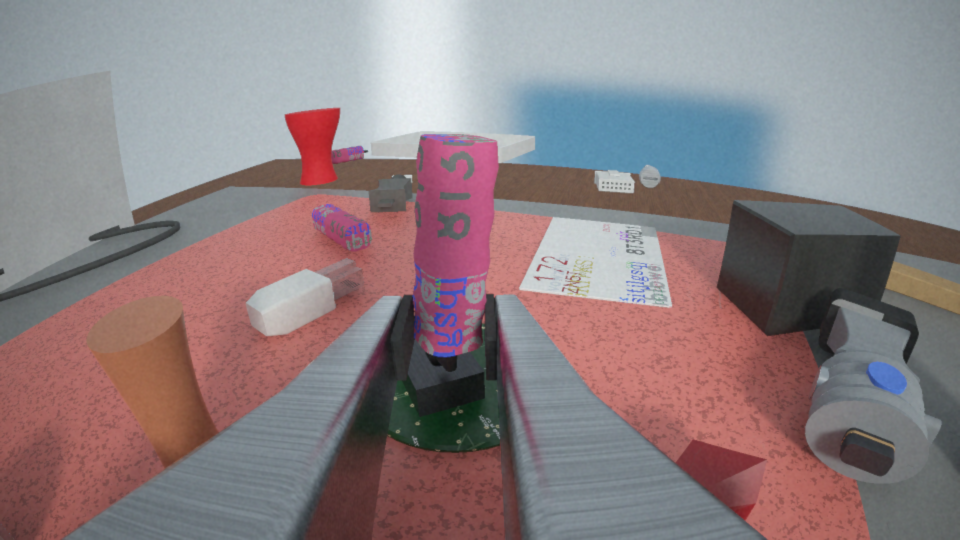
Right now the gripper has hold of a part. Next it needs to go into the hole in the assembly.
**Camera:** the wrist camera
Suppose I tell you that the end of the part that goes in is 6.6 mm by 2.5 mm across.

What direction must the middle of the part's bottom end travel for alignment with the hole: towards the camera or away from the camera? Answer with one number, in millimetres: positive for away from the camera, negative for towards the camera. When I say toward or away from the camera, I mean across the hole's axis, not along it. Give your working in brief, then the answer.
Leading end at (446, 363), hole at (435, 356)
Gap along the axis ≈ 2.7 mm
Pushed straight in, it lands at (446, 373)
Its miss has a component of 17.6 px towards the camera
Scale that way ≈ 2.57 px/mm
Offset = 17.6 / 2.57 = 6.8 mm
Answer: 6.8
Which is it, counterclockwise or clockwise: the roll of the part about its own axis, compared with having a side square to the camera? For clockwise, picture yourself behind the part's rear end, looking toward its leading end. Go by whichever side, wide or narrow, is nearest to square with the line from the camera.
counterclockwise
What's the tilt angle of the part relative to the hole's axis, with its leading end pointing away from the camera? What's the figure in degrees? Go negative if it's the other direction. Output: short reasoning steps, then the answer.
Leading end at (446, 363)
30 mm back along its center line: (452, 233)
If it were straight, that would be at (438, 234)
The difference has a component of 0.7 px away from the camera
At about 1.77 px/mm, that's 0.7 / 1.77 = 0.4 mm
Its rear end leans asin(0.4 / 30) = 1° that way, so its leading end points towards the camera
Answer: -1
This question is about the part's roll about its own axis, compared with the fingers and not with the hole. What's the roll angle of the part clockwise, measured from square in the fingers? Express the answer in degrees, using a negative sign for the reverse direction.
-30
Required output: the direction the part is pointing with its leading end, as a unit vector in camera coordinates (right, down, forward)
[-0.07, 0.92, 0.39]
